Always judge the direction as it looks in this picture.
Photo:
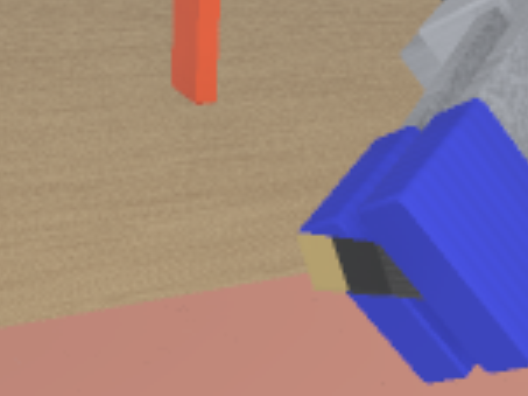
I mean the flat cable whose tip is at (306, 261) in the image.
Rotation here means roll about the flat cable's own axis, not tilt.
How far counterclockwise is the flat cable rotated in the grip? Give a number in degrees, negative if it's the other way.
+25
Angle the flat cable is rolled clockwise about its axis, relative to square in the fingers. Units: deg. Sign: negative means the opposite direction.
-25
